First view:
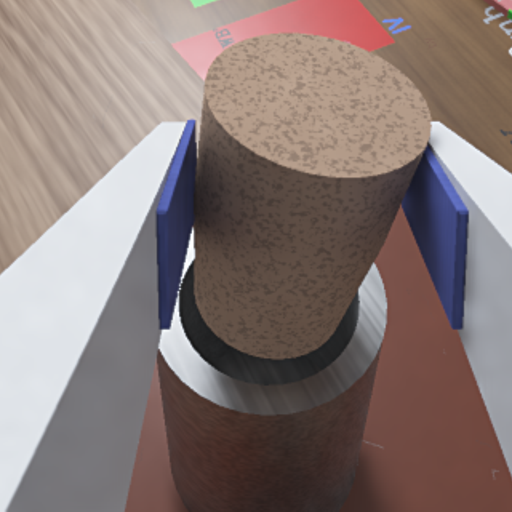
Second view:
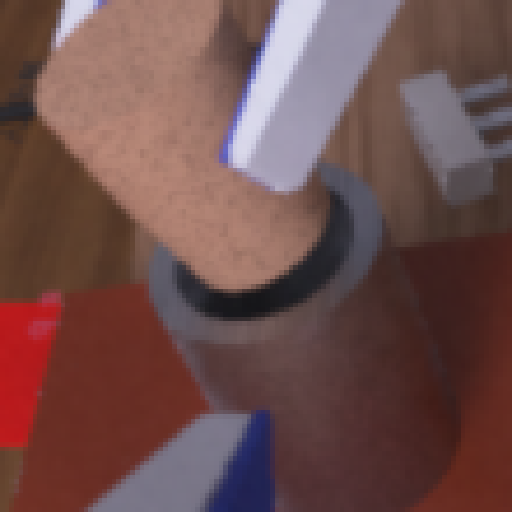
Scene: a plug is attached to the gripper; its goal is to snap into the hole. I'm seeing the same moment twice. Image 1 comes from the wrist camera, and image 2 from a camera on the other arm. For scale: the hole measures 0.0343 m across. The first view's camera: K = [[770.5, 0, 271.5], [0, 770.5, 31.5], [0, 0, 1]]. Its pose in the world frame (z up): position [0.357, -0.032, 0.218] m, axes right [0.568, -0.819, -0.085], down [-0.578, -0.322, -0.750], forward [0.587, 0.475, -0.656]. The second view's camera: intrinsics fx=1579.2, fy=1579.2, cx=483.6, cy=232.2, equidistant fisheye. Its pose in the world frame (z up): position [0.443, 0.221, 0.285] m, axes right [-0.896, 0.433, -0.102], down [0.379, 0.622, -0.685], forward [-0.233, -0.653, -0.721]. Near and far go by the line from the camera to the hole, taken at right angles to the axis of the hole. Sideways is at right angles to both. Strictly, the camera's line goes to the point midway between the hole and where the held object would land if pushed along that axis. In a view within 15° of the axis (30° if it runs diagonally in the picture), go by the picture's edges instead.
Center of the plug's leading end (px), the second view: (261, 228)

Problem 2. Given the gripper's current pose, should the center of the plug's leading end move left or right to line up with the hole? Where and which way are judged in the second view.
Left

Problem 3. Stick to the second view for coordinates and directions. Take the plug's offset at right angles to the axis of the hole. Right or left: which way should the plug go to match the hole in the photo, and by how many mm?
Left, 1.1 mm
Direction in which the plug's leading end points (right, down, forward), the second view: [0.39, 0.63, 0.67]
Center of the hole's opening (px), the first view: (269, 297)
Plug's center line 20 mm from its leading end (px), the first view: (288, 215)
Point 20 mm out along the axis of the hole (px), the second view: (225, 169)
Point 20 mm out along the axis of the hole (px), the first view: (271, 230)
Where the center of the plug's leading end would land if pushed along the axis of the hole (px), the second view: (267, 242)
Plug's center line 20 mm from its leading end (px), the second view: (205, 154)

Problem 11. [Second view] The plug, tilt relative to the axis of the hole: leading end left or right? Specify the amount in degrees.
9 degrees right

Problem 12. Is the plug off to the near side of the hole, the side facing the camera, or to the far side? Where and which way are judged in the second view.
far
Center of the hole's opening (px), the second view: (262, 247)
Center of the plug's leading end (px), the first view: (268, 291)
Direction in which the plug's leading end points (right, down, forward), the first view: [-0.17, 0.83, 0.53]
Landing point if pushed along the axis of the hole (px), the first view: (268, 303)
